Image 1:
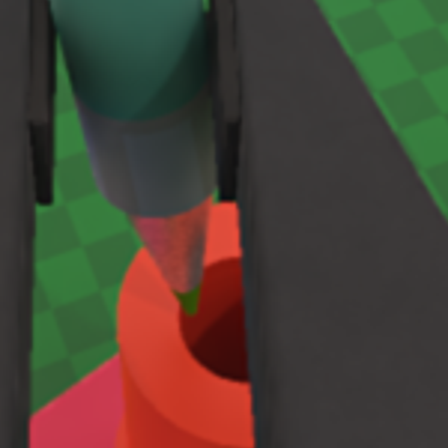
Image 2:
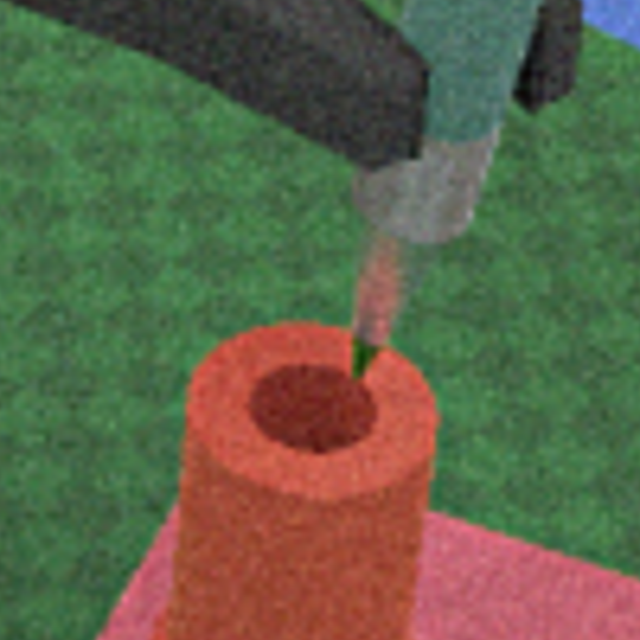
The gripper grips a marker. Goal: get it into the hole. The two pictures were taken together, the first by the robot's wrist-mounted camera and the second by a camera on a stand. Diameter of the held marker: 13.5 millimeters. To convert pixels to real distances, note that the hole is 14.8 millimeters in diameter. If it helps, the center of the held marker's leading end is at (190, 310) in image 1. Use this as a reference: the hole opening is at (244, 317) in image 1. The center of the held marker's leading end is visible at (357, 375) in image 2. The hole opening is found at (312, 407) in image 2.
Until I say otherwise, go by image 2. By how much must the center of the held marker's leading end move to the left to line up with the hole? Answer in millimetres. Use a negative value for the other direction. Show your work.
Lower end at (357, 375), hole at (312, 407)
Gap along the axis ≈ 2.3 mm
Pushed straight in, it lands at (355, 390)
Its miss has a component of 41.1 px to the right
Scale that way ≈ 8.89 px/mm
Offset = 41.1 / 8.89 = 4.6 mm
Final answer: 4.6
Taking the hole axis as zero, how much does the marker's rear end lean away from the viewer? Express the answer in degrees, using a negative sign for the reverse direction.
0
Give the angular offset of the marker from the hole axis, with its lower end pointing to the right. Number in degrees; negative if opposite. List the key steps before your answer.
Lower end at (357, 375)
50 mm back along its center line: (460, 43)
If it were straight, that would be at (396, 29)
The difference has a component of 65.8 px to the right
At about 9.37 px/mm, that's 65.8 / 9.37 = 7.0 mm
Its rear end leans asin(7.0 / 50) = 8° that way, so its lower end points to the left
Final answer: -8
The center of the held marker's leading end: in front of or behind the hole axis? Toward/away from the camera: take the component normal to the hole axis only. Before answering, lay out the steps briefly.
Image 2: lower end at (357, 375), hole at (312, 407)
Image 1: lower end at (190, 310), hole at (244, 317)
Let g be the gap along the axis, d the offset away from image 2's camera, and s the offset to the right in image 2
s ≈ 4.6 mm
In image 2 it looks 4.2 mm out along the axis: 0.74 g + 0.68 d = 4.2
In image 1 it looks 0.3 mm out along the axis: 0.44 g - 0.76 d + 0.48 s = 0.3
Solving: g = 2.2 mm, d = 3.8 mm
Final answer: Behind
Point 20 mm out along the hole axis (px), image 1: (248, 226)
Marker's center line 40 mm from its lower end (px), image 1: (142, 74)
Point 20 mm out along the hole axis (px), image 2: (326, 274)
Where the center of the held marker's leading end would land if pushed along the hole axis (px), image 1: (190, 319)
